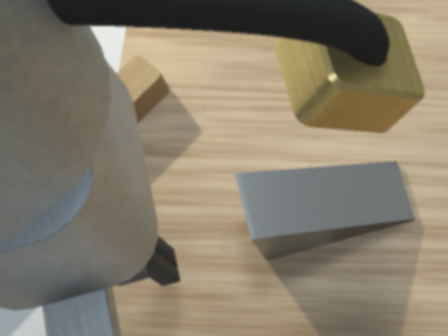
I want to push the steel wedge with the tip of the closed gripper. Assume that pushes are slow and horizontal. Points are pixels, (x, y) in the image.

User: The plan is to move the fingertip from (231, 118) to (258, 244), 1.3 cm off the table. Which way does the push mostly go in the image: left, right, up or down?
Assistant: down

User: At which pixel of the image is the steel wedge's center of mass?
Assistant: (309, 208)

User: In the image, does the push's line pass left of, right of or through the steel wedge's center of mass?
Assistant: Left of it

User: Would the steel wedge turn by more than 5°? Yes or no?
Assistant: Yes
